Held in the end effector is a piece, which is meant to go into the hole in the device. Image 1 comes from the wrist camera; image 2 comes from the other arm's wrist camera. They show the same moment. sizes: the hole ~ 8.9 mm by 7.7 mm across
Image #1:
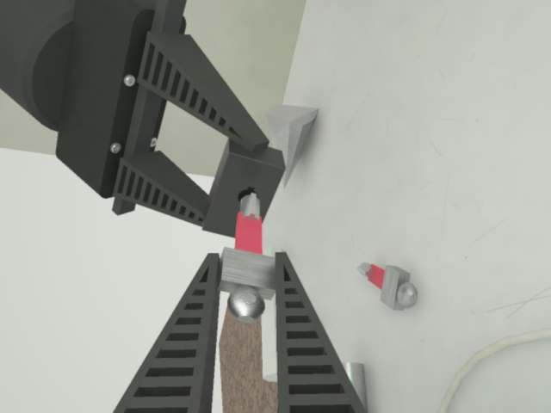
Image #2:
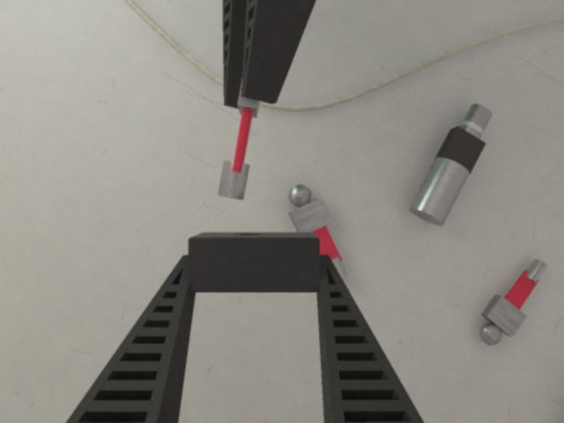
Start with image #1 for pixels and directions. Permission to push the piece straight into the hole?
Not yet. Tilt the piece's back end 3.9° right and 9.4° to the near side, pivoting on its tip. Roll it 2.2° clockwise, as seen from its back end. Shift the piece 0.8 mm left and 5.6 mm to the far side. Then guide it straight in.
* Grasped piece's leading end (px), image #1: (250, 201)
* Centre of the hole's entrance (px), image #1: (247, 198)
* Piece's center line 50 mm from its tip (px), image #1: (245, 316)
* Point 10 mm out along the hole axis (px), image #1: (248, 212)
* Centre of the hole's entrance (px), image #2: (250, 234)
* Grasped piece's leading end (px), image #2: (232, 198)
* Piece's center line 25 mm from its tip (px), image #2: (246, 119)
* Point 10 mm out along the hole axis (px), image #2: (250, 202)
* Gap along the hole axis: 11.5 mm
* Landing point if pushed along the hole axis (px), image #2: (232, 234)
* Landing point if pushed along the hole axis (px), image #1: (249, 186)
